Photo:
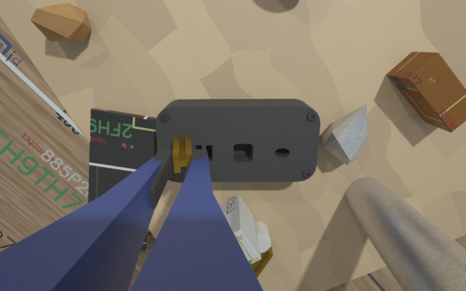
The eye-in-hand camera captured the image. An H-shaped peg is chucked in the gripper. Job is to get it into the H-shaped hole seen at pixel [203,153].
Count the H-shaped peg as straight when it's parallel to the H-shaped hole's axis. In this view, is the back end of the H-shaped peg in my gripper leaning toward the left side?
No

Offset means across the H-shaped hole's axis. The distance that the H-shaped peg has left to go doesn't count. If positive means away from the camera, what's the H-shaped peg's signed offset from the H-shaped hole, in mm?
-4.1 mm

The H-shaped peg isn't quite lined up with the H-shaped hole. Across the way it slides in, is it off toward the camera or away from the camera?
toward

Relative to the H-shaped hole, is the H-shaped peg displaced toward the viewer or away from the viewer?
Toward the viewer

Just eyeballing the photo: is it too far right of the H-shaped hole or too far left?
It's too far left.

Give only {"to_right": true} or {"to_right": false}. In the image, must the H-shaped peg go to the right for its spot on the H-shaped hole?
{"to_right": true}

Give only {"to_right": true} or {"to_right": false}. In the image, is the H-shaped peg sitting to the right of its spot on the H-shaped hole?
{"to_right": false}
